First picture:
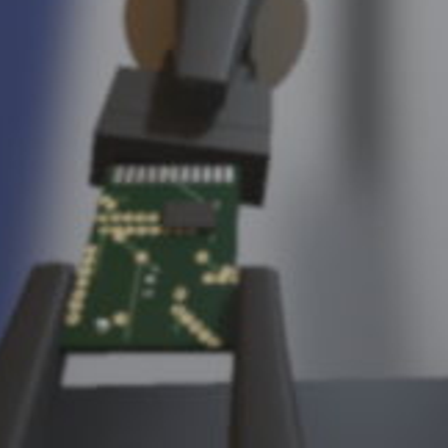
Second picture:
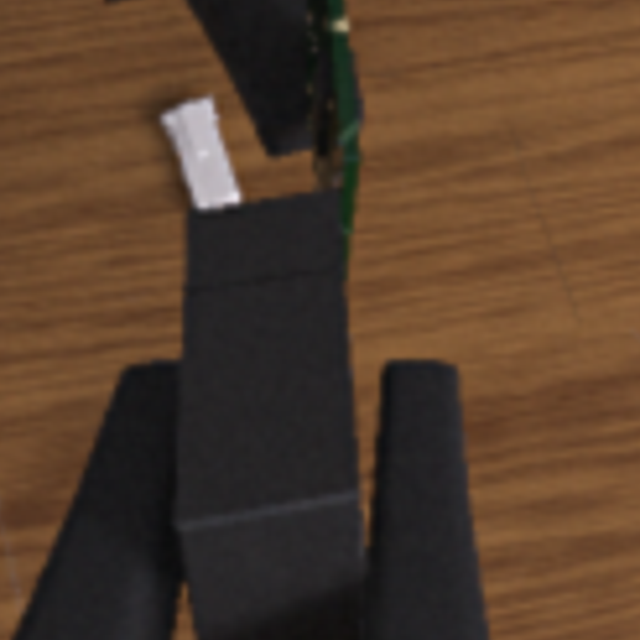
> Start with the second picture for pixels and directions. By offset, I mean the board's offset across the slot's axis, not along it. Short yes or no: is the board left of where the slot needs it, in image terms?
No
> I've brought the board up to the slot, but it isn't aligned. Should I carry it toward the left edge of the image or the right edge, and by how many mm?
The left edge, 6.0 mm
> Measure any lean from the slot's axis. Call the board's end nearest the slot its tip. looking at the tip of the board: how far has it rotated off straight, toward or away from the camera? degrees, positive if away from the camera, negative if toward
+2°
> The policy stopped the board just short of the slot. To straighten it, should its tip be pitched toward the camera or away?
Its tip should be pitched toward the camera.
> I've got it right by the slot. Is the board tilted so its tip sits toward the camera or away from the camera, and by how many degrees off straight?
Tip away from the camera, 2°
